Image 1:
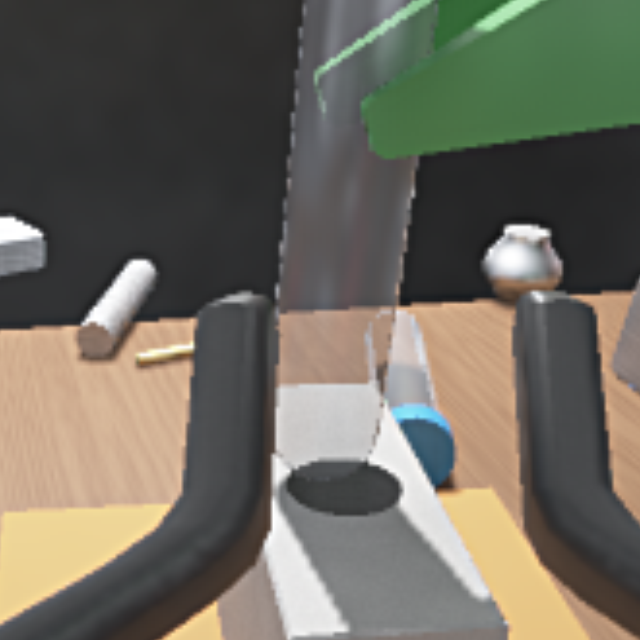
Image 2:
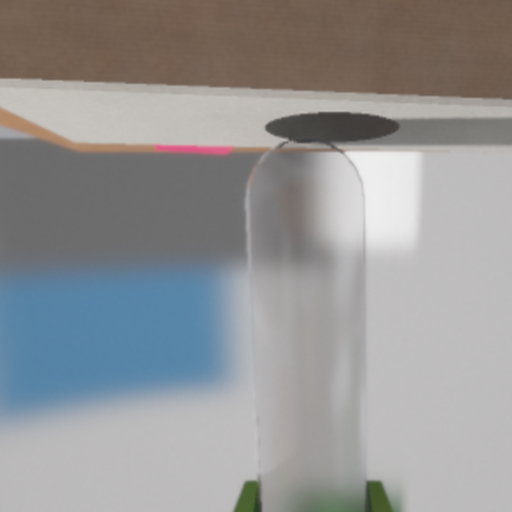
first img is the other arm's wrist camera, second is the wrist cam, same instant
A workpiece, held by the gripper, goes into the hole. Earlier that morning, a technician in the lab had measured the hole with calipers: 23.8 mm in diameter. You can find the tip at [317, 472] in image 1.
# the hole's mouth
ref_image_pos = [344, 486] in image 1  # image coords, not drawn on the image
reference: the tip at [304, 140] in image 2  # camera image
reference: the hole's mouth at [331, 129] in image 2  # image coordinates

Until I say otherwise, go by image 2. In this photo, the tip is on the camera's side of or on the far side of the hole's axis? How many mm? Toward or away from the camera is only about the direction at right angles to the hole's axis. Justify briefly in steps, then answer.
Image 2: tip at [304, 140], hole at [331, 129]
Image 1: tip at [317, 472], hole at [344, 486]
Let g be the gap along the axis, d the offset away from image 2's camera, and s the offset to the right in image 2
s ≈ -5.0 mm
In image 2 it looks 1.9 mm out along the axis: 0.98 g + 0.21 d + 0.01 s = 1.9
In image 1 it looks -5.7 mm across the axis (right is positive): -0.93 d + 0.37 s = -5.7
Solving: g = 1.1 mm, d = 4.1 mm
Answer: 4.1 mm to the far side
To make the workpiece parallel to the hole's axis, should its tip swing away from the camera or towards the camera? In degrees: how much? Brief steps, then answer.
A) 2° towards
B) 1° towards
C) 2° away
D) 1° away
If it were straight, the workpiece would be seen about 79° from end-on
It's seen about 77° from end-on
Its back end leans 79 - 77 = 2° towards the camera, so its tip points away from the camera
Answer: A
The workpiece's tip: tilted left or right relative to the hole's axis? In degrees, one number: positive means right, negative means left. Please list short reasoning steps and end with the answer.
Tip at [304, 140]
50 mm back along its center line: [310, 396]
If it were straight, that would be at [305, 392]
The difference has a component of 5.5 px right
At about 4.87 px/mm, that's 5.5 / 4.87 = 1.1 mm
Its back end leans asin(1.1 / 50) = 1° that way, so its tip points left
Answer: -1
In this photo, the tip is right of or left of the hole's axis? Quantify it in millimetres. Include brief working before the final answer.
Tip at [304, 140], hole at [331, 129]
Gap along the axis ≈ 1.1 mm
Pushed straight in, it lands at [304, 134]
Its miss has a component of 27.2 px left
Scale that way ≈ 5.48 px/mm
Offset = 27.2 / 5.48 = 5.0 mm
Answer: 5.0 mm left
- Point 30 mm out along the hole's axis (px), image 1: [354, 348]
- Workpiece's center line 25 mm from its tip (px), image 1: [330, 360]
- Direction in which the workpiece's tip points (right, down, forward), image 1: [-0.12, 0.89, 0.44]
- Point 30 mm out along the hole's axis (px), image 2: [330, 296]
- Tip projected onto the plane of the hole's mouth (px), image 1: [317, 477]
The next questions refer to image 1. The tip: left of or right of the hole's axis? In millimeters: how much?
5.6 mm left
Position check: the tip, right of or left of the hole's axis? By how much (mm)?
5.6 mm left
